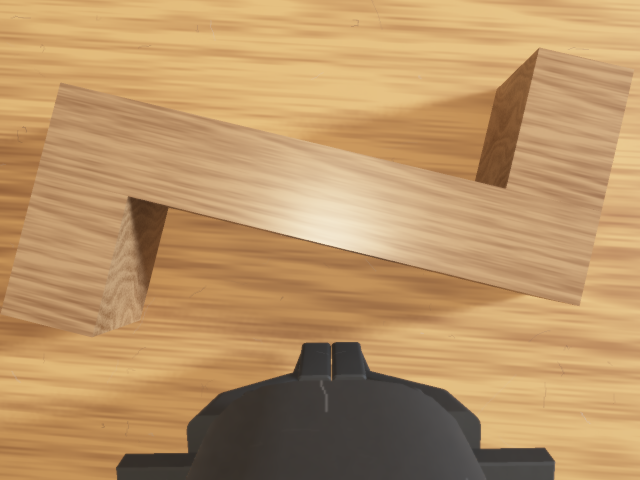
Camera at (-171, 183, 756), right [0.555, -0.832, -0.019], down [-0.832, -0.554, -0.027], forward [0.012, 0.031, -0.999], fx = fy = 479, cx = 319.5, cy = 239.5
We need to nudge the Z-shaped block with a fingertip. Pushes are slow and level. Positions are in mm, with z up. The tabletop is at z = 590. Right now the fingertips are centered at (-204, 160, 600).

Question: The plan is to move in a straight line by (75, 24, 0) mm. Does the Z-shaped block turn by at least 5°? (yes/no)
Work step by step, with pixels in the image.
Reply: The push goes from (331, 377) to (398, 144).
In the image, it goes mostly up.
The center of mass is at (317, 199).
The push's line passes right of the center of mass.
Pushing up, right of the center of mass, turns it counterclockwise.
Answer: yes

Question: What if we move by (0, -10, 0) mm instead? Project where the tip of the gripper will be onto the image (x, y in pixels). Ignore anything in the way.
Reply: (358, 395)
